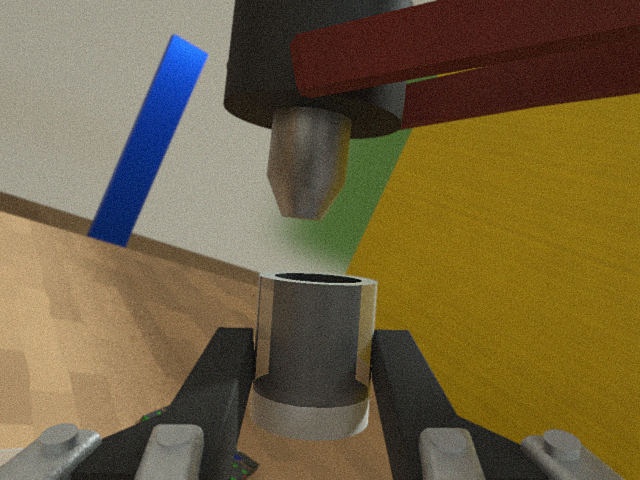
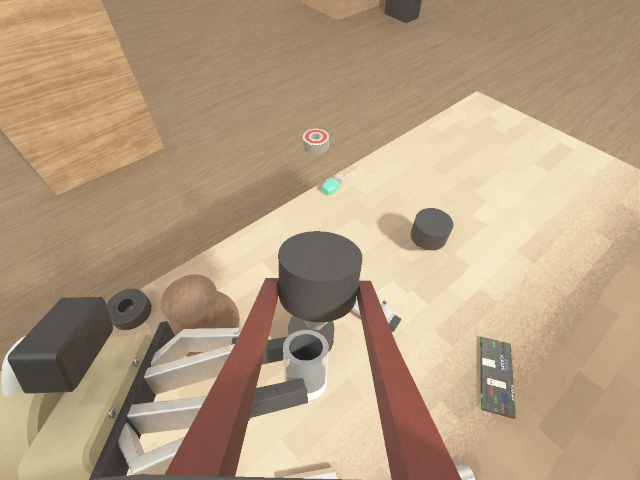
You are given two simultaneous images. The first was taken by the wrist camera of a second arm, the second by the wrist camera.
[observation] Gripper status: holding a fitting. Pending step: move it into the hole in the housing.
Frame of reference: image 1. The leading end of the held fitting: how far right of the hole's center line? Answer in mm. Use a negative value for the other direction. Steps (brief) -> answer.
Tip at (301, 218), hole at (318, 277)
Gap along the axis ≈ 12.8 mm
Pushed straight in, it lands at (297, 274)
Its miss has a component of 20.7 px left
Scale that way ≈ 4.48 px/mm
Offset = 20.7 / 4.48 = 4.6 mm
So: -4.6
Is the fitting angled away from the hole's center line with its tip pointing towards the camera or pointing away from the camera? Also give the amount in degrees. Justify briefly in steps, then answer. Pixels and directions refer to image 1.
If it were straight, the fitting would be seen about 91° from end-on
It's seen about 93° from end-on
Its rear end leans 93 - 91 = 2° away from the camera, so its tip points towards the camera
So: towards, 2°
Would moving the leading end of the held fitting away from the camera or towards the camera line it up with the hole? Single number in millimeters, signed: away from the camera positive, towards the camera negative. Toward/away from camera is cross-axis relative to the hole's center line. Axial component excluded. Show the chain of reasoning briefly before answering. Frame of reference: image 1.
Image 1: tip at (301, 218), hole at (318, 277)
Image 2: tip at (315, 323), hole at (306, 346)
Let g be the gap along the axis, d the offset away from image 1's camera, and s the offset to the right in image 1
s ≈ -4.6 mm
In image 1 it looks 13.3 mm out along the axis: 1.0 g + 0.09 d = 13.3
In image 2 it looks 5.0 mm across the axis (right is positive): 1.0 d + 0.07 s = 5.0
Solving: g = 12.8 mm, d = 5.3 mm
So: -5.3
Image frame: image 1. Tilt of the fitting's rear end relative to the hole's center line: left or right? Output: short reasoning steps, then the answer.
Tip at (301, 218)
30 mm back along its center line: (316, 87)
If it were straight, that would be at (310, 86)
The difference has a component of 6.1 px right
At about 4.39 px/mm, that's 6.1 / 4.39 = 1.4 mm
Its rear end leans asin(1.4 / 30) = 3° that way, so its tip points left
So: right
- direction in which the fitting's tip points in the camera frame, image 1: [-0.11, 0.99, -0.01]
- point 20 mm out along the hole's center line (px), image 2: (306, 320)
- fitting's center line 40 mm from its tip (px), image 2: (319, 267)
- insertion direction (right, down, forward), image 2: [-0.03, 0.85, 0.52]
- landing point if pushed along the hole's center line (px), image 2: (314, 340)
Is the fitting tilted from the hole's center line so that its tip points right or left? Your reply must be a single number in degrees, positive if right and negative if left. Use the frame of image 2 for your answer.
-2
